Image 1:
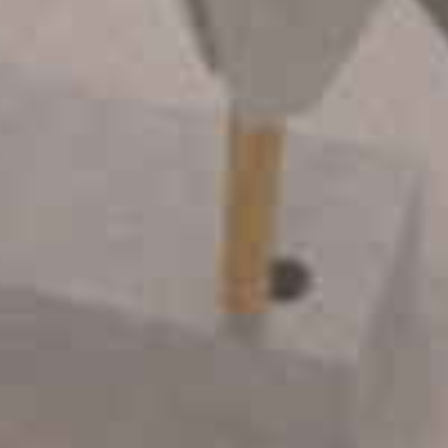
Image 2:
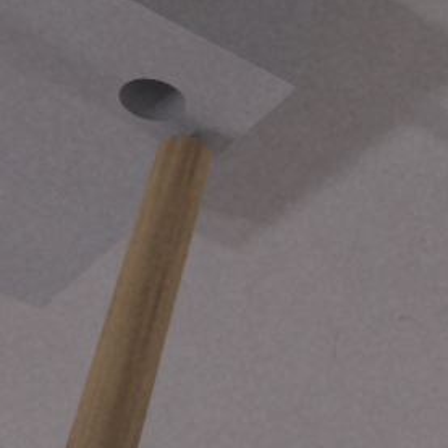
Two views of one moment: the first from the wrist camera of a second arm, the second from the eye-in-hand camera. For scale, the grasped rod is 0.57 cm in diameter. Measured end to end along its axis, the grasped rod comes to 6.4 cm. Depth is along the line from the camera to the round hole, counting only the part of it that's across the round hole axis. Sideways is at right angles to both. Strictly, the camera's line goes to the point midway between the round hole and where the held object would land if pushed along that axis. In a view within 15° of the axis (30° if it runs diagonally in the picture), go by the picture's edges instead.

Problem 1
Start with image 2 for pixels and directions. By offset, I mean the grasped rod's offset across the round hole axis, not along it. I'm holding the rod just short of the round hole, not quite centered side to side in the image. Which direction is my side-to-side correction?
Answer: Leftward.
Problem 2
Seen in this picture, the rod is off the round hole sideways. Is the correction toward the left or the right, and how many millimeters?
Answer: Toward the left, 4.7 mm
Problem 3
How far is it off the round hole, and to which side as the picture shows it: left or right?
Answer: 4.7 mm to the right
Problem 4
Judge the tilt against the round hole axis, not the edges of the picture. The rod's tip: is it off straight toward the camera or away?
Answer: Away, by 4°.
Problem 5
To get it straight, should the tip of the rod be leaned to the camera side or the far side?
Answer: Lean it 4° to the camera side.
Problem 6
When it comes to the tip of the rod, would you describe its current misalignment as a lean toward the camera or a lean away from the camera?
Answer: Away
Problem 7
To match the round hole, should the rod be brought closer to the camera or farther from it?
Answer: Closer
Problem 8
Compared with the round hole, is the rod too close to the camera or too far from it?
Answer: Too far
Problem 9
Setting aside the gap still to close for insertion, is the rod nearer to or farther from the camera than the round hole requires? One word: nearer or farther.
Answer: farther
